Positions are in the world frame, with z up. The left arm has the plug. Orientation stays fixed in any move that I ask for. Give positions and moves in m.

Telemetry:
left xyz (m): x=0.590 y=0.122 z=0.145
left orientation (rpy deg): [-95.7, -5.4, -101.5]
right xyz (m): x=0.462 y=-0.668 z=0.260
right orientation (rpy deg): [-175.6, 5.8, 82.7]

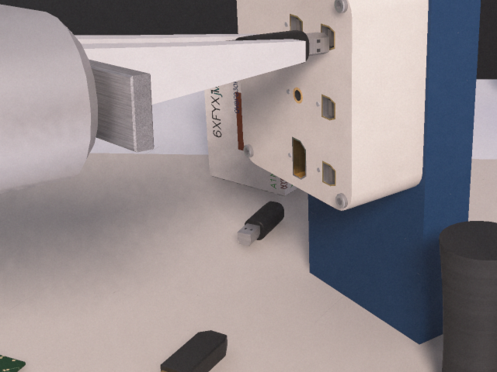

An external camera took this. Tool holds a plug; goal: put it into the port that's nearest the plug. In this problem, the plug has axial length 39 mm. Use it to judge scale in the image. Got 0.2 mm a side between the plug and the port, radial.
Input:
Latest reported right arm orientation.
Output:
[-175.6, 5.8, 82.7]
